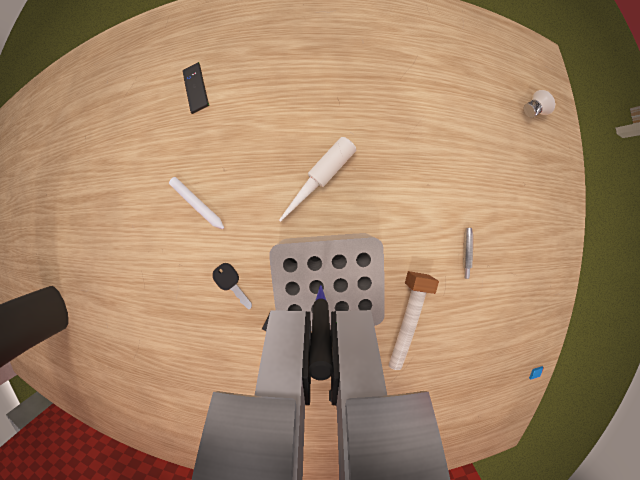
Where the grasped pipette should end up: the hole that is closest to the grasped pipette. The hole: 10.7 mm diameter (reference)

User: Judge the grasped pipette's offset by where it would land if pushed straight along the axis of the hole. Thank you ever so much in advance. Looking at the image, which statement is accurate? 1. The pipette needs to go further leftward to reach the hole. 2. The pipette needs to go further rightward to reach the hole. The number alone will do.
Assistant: 1
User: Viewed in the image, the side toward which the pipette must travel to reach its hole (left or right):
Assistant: Left
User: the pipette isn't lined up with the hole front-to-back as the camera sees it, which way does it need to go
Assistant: back, away from the camera
